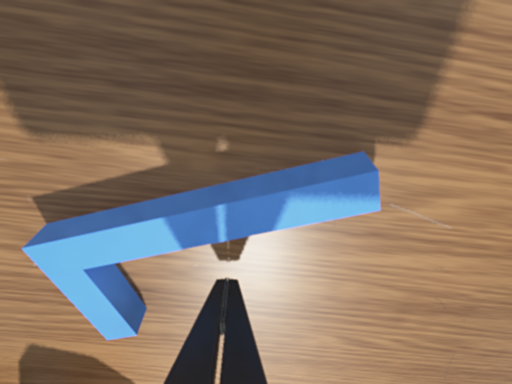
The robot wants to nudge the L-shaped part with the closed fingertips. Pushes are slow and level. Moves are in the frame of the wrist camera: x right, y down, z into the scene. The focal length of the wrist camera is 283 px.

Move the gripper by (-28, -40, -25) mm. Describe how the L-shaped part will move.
It slides, and turns counterclockwise by about 20° (seen from above).

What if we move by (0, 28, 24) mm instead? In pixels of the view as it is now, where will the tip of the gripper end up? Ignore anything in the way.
(233, 324)
